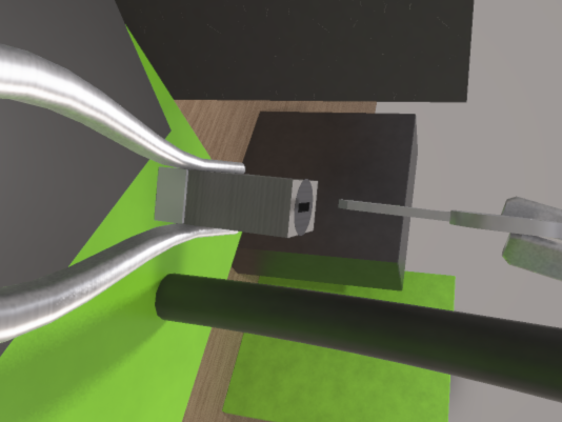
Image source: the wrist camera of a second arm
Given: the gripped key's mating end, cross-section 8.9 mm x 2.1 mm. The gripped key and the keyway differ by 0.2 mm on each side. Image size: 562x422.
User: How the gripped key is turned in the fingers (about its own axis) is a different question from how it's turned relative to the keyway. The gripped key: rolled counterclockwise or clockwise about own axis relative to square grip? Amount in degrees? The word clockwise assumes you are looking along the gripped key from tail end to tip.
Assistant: clockwise, 22 degrees
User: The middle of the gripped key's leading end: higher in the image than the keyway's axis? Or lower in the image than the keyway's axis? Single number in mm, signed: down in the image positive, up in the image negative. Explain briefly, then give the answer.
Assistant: Tip at [339, 203], keyway at [303, 207]
Gap along the axis ≈ 9.8 mm
Pushed straight in, it lands at [303, 199]
Its miss has a component of 7.5 px up in the image
Scale that way ≈ 3.87 px/mm
Offset = 7.5 / 3.87 = 1.9 mm
Answer: -1.9
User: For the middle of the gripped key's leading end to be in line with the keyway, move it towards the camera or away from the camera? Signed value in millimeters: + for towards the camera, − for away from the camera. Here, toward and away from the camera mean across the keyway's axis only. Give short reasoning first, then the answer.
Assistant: Tip at [339, 203], keyway at [303, 207]
Gap along the axis ≈ 9.8 mm
Pushed straight in, it lands at [303, 199]
Its miss has a component of 1.7 px towards the camera
Scale that way ≈ 1.2 px/mm
Offset = 1.7 / 1.2 = 1.4 mm
Answer: -1.4
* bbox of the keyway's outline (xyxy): [297, 201, 309, 212]
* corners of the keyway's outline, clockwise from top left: [298, 203], [309, 201], [308, 211], [297, 212]
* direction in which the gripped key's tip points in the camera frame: [-0.96, -0.10, 0.27]
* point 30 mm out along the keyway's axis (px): [420, 220]
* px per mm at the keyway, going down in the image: 3.8
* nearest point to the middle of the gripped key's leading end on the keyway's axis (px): [340, 211]
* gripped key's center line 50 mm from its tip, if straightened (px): [554, 227]
